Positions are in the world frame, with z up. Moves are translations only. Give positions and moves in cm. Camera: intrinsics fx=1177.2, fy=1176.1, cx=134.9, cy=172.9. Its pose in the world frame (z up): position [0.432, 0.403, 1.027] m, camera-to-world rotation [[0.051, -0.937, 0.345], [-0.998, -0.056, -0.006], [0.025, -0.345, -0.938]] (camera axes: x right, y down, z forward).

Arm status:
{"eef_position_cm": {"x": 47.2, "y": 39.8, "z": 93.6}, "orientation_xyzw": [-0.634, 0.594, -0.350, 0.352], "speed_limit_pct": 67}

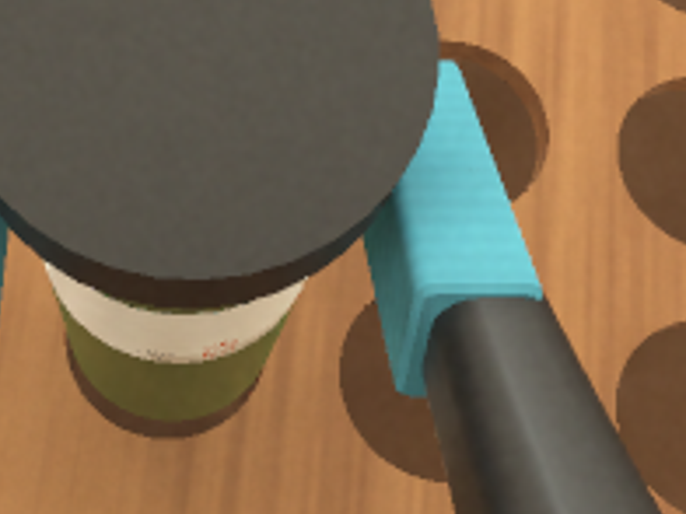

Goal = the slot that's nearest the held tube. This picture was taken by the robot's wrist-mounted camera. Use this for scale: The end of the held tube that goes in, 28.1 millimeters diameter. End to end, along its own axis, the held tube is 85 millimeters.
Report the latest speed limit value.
67%

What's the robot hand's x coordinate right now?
47.2

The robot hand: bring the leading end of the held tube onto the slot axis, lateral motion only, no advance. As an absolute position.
{"x": 47.2, "y": 39.8, "z": 93.6}
